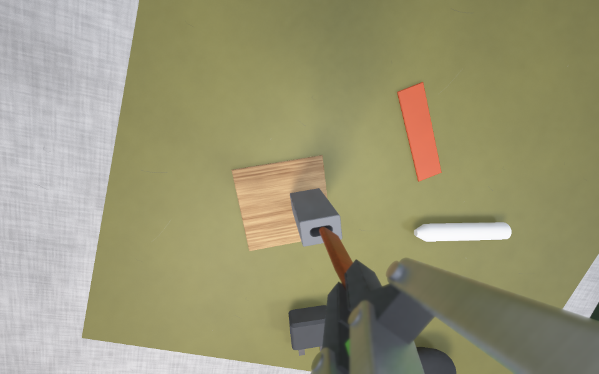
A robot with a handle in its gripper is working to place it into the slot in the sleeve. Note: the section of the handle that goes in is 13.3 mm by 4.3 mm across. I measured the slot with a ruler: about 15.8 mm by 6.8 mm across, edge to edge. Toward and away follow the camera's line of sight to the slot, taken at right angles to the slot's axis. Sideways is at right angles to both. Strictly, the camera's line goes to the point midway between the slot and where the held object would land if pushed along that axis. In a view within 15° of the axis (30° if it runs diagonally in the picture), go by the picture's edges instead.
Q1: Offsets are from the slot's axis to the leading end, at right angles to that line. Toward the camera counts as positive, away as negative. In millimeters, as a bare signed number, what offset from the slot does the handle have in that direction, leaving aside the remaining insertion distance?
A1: 8.3
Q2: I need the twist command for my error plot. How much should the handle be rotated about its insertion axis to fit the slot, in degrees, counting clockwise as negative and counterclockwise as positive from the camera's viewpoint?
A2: 43°
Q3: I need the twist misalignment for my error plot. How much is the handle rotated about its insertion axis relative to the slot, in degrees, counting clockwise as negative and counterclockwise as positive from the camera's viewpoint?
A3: -43°
